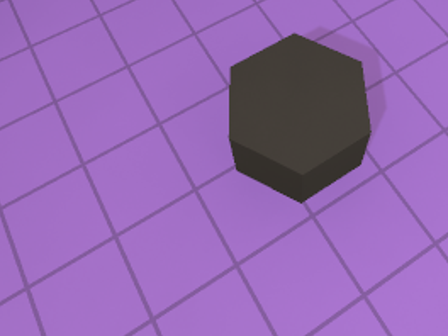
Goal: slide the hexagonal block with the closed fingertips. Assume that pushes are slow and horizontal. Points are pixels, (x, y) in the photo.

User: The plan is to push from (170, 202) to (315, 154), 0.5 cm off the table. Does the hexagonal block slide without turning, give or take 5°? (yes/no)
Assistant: no
